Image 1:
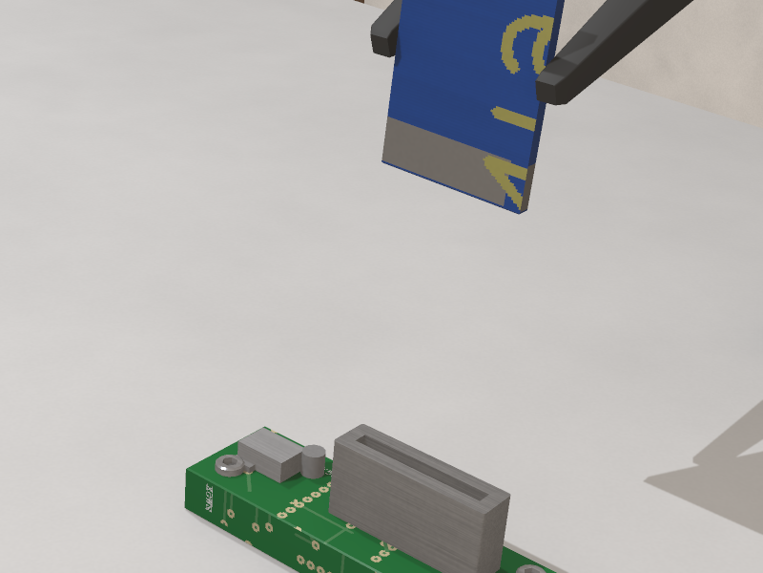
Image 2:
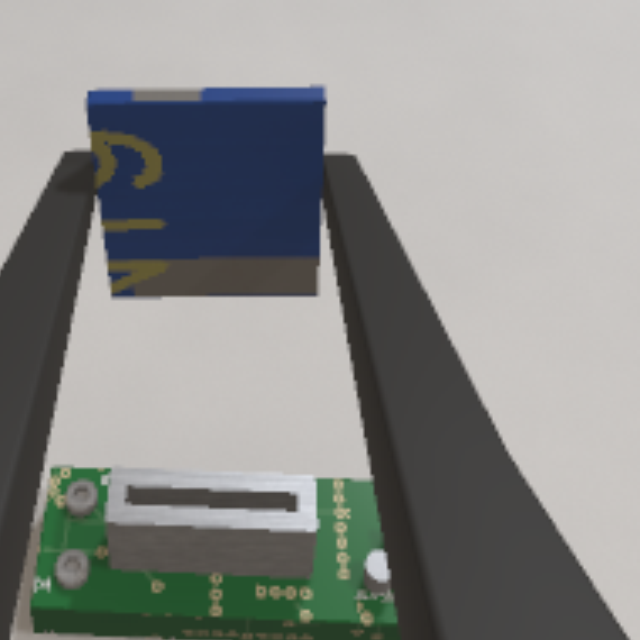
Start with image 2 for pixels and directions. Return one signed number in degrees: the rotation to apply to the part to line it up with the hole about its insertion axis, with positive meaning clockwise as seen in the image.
1.6
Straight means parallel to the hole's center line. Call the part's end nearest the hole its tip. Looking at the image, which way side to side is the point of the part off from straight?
Right
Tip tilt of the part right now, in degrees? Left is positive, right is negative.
-2.0°
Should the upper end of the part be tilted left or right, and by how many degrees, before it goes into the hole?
Right, 2.0 degrees
